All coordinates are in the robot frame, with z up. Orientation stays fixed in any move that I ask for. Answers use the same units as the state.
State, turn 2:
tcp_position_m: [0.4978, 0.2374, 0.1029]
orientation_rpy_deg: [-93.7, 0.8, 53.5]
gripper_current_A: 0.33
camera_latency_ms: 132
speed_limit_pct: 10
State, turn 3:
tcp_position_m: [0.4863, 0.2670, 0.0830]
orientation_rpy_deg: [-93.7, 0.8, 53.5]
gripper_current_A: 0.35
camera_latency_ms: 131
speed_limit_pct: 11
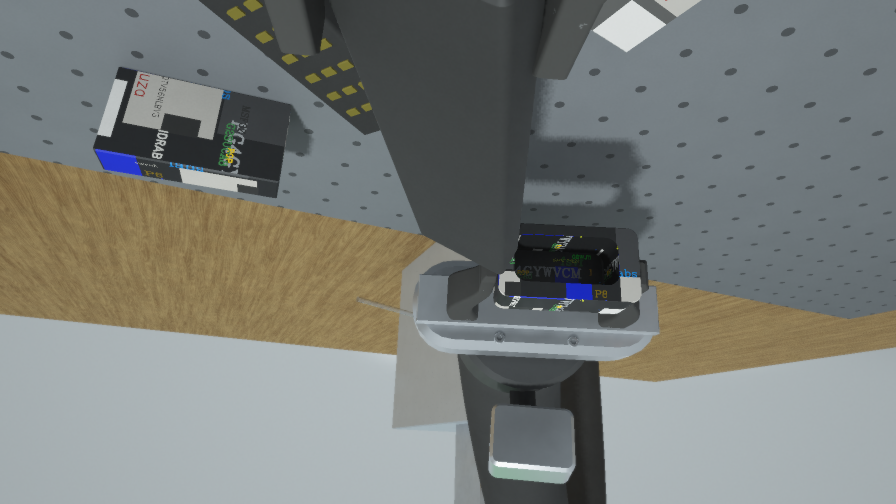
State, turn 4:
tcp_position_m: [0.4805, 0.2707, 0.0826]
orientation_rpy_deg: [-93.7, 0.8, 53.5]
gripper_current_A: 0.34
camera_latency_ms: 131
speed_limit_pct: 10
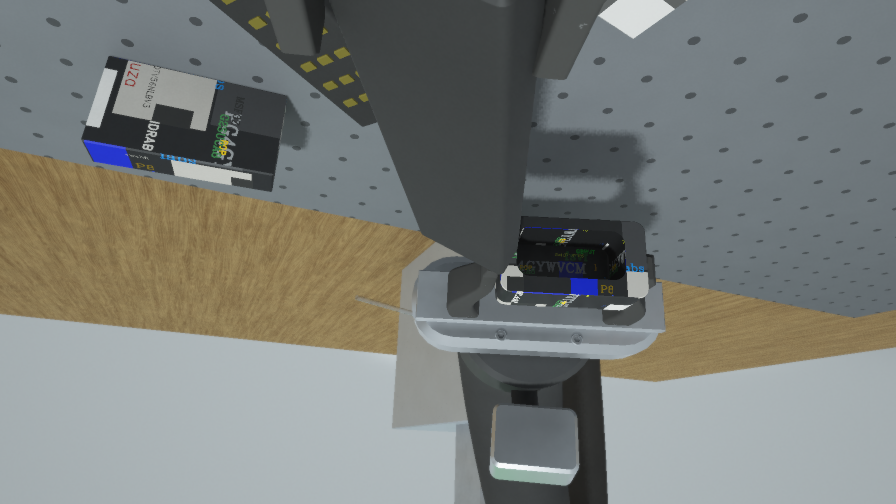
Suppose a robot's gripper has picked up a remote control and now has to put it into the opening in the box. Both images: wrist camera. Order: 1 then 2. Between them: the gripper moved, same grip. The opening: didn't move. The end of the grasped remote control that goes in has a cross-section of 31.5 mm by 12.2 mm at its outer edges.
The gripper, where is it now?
[0.4805, 0.2707, 0.0826]
